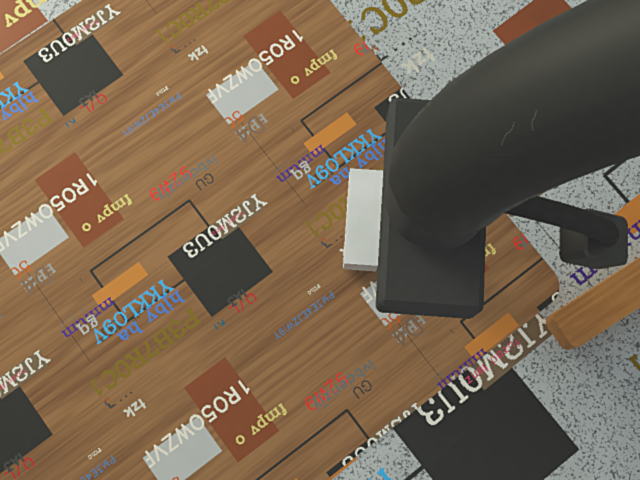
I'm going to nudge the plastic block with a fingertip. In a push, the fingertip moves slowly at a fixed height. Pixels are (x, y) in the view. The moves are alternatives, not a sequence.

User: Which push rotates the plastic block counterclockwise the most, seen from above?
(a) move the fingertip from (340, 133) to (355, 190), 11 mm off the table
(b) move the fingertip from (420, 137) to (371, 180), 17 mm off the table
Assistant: (b)

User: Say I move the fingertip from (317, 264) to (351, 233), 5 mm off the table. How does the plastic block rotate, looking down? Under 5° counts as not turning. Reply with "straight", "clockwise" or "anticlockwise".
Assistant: anticlockwise

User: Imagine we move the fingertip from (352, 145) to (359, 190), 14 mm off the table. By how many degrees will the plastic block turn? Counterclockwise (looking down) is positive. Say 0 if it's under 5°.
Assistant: 0

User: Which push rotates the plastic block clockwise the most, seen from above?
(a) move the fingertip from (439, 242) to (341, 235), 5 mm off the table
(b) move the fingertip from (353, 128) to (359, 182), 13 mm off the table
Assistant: (a)

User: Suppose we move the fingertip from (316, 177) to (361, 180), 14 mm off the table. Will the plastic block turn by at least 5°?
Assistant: Yes.

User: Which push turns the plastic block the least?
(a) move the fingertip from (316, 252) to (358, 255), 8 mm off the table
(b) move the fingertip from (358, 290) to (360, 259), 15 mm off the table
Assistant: (b)

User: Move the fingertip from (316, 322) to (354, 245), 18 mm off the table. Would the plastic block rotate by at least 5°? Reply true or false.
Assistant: false

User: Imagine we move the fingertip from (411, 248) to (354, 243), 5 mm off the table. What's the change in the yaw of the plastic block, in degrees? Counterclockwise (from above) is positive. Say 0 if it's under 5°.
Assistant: -32

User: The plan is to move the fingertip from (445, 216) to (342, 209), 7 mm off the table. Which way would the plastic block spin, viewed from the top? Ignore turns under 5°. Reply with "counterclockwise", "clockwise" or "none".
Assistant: counterclockwise

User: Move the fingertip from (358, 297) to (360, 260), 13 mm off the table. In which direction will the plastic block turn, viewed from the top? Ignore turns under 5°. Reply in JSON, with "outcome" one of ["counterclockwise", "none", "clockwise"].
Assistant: {"outcome": "none"}

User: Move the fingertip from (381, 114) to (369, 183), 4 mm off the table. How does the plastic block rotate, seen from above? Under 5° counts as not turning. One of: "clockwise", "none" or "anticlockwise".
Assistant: none

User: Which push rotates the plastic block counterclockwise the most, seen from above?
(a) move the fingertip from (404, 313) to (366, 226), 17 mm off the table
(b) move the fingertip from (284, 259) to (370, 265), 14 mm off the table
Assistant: (b)
